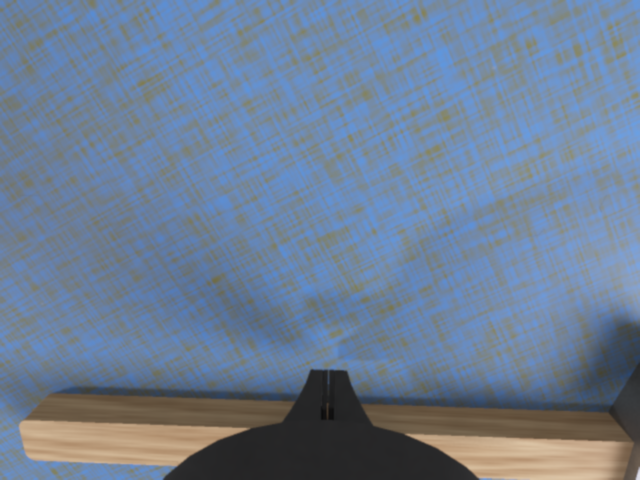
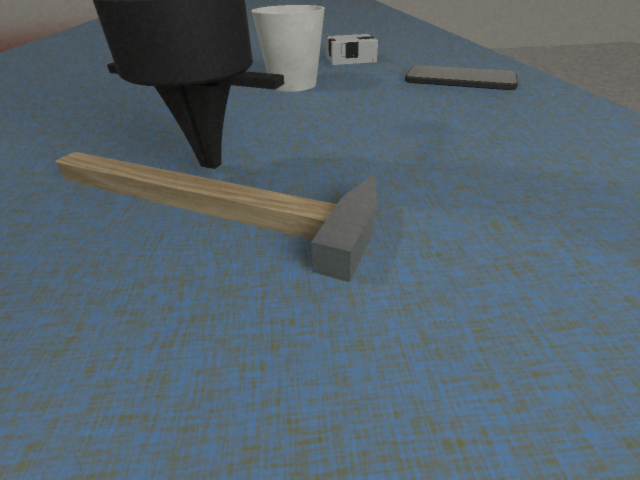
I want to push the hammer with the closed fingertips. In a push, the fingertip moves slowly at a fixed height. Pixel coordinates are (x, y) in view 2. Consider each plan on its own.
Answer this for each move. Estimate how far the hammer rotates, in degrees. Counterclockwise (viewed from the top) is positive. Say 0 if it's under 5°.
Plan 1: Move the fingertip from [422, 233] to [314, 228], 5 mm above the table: 0
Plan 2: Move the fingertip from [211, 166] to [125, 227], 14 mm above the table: 31
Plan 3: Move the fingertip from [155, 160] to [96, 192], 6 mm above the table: 12
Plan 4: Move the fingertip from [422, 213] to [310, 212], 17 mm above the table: 0
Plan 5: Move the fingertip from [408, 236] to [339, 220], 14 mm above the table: 0
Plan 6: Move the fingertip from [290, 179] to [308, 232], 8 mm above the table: 19
